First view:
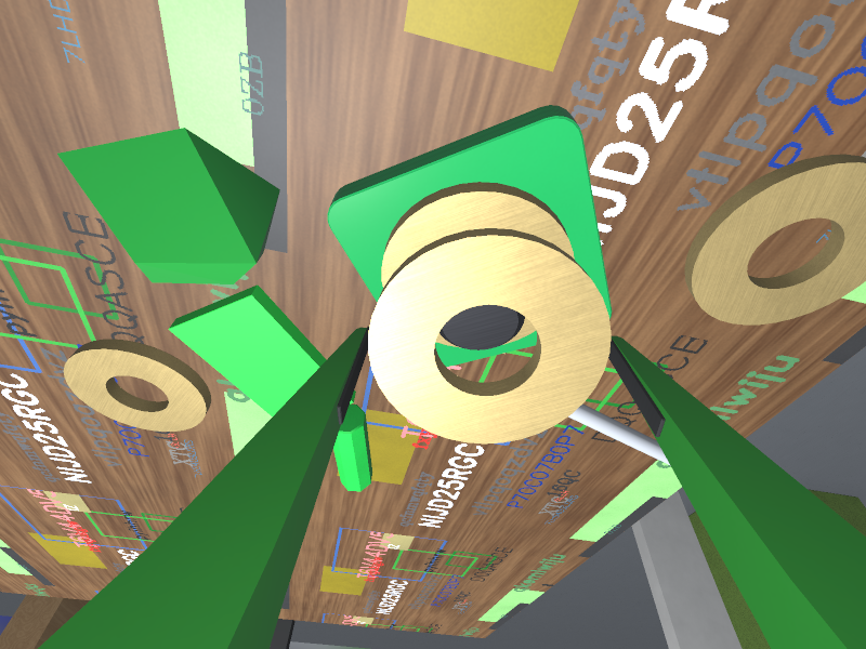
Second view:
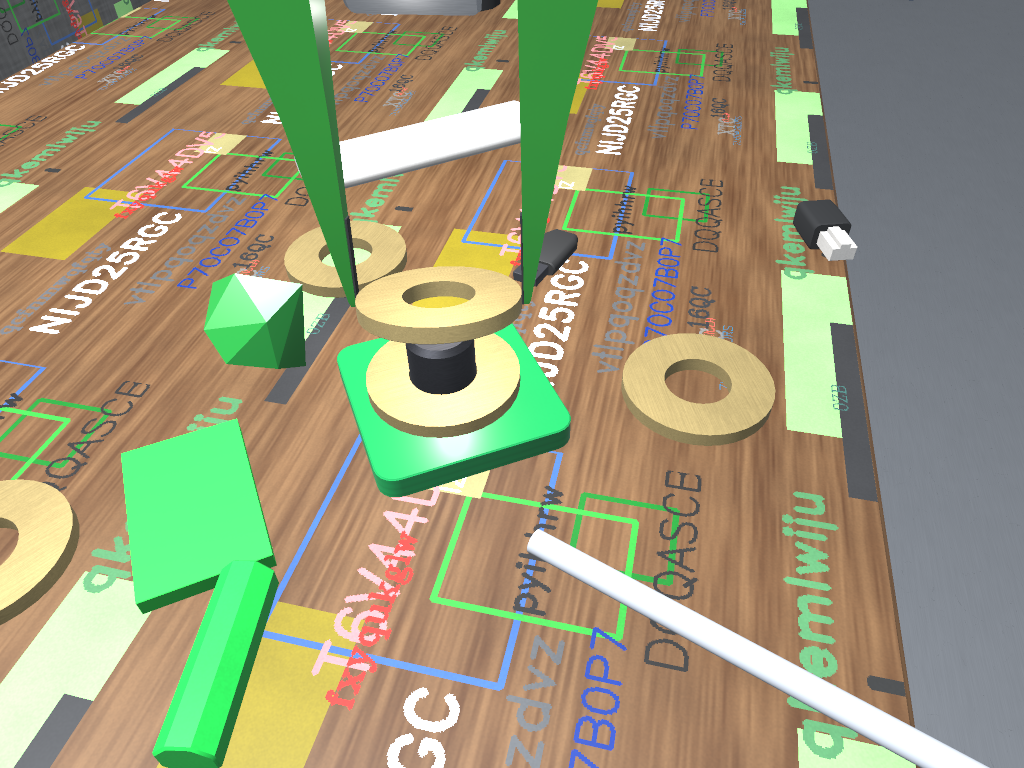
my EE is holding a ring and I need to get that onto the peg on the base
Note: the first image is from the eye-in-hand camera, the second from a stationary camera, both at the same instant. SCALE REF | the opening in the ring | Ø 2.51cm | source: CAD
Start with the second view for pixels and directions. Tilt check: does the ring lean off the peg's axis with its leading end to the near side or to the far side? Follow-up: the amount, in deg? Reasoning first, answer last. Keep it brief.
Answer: Leading end at (440, 309)
10 mm back along its center line: (438, 282)
If it were straight, that would be at (437, 286)
The difference has a component of 4.4 px to the far side
At about 1.73 px/mm, that's 4.4 / 1.73 = 2.5 mm
Its tail end leans asin(2.5 / 10) = 14° that way, so its leading end points to the near side
=> near side, 14°

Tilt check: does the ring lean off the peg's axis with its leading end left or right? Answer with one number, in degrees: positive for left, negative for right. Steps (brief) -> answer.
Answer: Leading end at (440, 309)
10 mm back along its center line: (438, 282)
If it were straight, that would be at (437, 286)
The difference has a component of 0.8 px right
At about 2.98 px/mm, that's 0.8 / 2.98 = 0.3 mm
Its tail end leans asin(0.3 / 10) = 2° that way, so its leading end points left
=> +2

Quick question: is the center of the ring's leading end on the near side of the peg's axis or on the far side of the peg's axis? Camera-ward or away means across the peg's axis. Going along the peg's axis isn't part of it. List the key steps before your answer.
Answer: The second view: leading end at (440, 309), peg at (438, 331)
The first view: leading end at (485, 340), peg at (479, 323)
Let g be the gap along the axis, d the offset away from the second view's camera, and s the offset to the right in the second view
s ≈ 1.2 mm
In the second view it looks 7.5 mm out along the axis: 0.78 g + 0.62 d = 7.5
In the first view it looks 4.4 mm out along the axis: 0.67 g - 0.74 d - 0.02 s = 4.4
Solving: g = 8.4 mm, d = 1.6 mm
=> far side
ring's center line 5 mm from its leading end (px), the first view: (487, 351)
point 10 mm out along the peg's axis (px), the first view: (481, 350)
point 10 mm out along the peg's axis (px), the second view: (436, 309)
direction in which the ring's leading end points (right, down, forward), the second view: [0.03, 0.88, 0.47]
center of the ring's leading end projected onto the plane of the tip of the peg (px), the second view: (442, 328)
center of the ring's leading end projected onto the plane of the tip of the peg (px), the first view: (483, 318)

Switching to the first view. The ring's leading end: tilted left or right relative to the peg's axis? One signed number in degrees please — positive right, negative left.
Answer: -1

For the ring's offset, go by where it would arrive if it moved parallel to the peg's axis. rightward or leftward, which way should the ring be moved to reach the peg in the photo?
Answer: leftward
